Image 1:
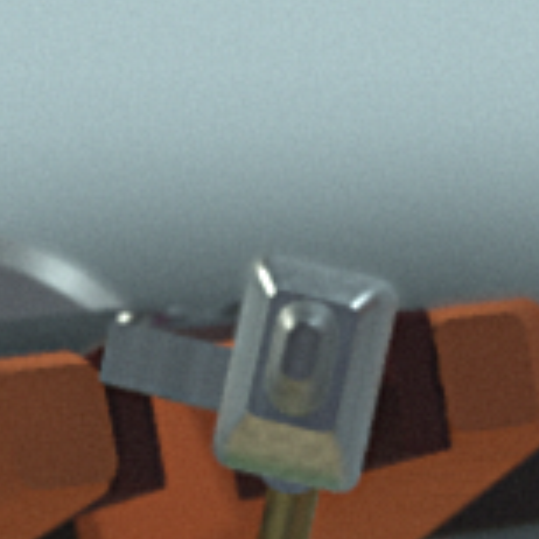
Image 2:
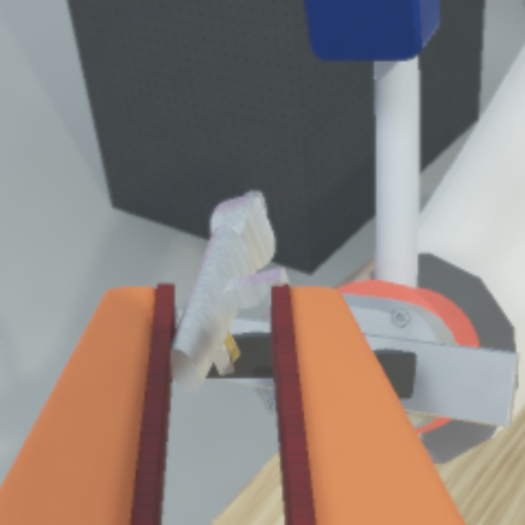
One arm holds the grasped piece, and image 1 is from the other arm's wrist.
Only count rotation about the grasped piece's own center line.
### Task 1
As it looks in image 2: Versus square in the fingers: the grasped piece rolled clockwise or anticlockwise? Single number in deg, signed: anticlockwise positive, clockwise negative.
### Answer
+22

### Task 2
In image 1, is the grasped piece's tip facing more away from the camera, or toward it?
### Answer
Toward

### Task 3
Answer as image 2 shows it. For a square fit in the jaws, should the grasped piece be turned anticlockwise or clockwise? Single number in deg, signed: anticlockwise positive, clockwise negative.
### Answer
-22

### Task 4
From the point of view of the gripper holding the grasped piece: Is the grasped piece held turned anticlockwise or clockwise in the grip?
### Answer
Anticlockwise

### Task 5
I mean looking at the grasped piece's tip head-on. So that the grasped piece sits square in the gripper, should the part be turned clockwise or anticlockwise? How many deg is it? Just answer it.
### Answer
22° anticlockwise
